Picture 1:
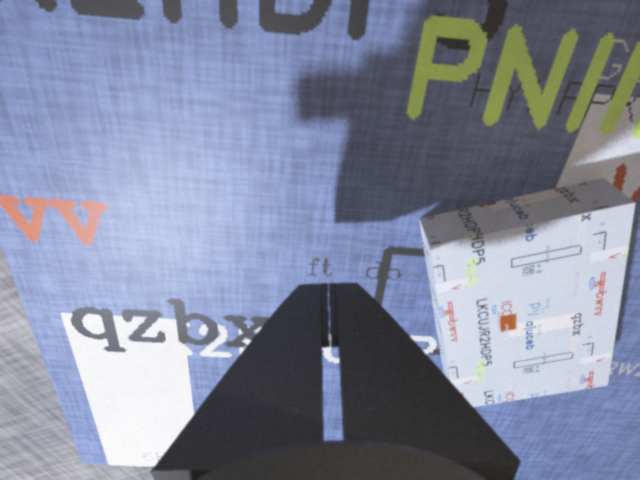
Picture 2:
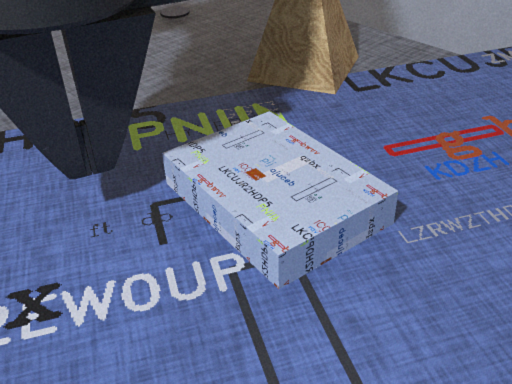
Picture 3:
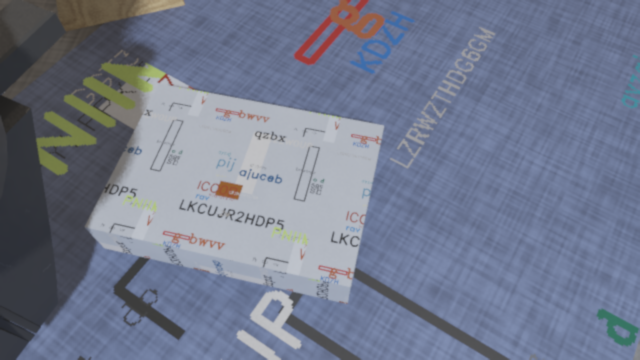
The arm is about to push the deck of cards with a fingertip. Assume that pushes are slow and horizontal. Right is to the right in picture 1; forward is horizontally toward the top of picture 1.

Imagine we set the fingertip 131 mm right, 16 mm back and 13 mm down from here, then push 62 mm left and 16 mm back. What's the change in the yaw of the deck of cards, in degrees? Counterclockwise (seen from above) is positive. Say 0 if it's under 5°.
-28
